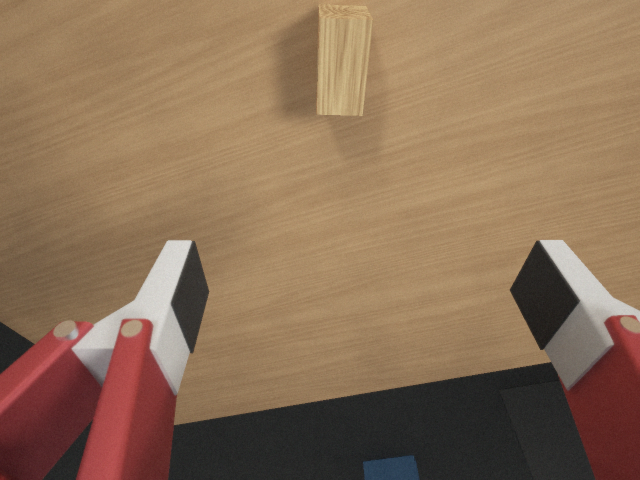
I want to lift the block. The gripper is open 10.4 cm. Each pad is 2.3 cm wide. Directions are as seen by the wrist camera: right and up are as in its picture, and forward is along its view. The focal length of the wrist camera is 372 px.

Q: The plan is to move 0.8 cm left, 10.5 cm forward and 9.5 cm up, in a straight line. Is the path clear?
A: Yes.
